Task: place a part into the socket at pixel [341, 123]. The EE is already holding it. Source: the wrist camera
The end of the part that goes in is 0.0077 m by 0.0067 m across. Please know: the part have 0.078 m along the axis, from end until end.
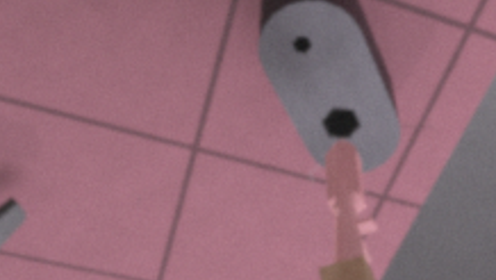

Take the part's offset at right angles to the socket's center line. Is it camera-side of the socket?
Yes.
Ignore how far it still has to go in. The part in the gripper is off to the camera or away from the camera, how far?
To the camera, 8 mm.
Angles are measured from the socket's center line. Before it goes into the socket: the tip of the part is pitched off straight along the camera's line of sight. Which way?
Toward the lens
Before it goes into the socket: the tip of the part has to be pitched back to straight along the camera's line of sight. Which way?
Away from the lens
